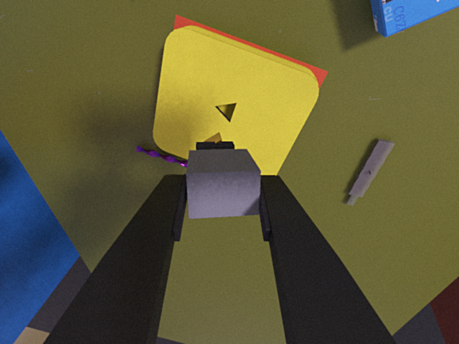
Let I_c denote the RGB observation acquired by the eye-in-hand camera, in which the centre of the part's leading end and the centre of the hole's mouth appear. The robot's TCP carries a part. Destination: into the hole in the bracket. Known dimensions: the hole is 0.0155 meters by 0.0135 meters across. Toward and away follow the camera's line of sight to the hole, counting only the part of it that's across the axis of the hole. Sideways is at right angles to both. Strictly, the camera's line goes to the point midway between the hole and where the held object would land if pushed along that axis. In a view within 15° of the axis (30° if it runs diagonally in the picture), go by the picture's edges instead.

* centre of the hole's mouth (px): (227, 110)

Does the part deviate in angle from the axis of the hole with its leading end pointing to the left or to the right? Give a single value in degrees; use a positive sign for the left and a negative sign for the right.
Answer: 9

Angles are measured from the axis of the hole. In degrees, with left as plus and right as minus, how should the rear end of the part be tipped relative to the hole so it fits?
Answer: +9°
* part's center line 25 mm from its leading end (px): (215, 155)
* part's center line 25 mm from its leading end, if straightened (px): (201, 165)

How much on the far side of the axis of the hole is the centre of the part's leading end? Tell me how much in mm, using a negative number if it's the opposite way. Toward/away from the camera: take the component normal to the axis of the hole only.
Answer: 3

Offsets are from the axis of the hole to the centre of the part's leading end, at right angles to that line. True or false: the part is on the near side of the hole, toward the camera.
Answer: False
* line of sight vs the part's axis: 15°
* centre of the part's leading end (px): (213, 142)

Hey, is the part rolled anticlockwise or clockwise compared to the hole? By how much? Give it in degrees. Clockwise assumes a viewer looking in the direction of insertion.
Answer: anticlockwise, 18°

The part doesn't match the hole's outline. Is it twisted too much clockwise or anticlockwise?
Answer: anticlockwise
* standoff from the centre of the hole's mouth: 41 mm

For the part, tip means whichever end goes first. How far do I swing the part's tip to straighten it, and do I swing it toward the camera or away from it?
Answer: 20°, toward the camera

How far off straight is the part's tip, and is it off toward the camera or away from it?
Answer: 20°, away from the camera
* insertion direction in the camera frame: [0.19, -0.56, 0.81]
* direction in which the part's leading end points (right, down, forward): [-0.10, -0.35, 0.93]
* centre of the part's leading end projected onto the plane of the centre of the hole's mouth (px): (226, 115)
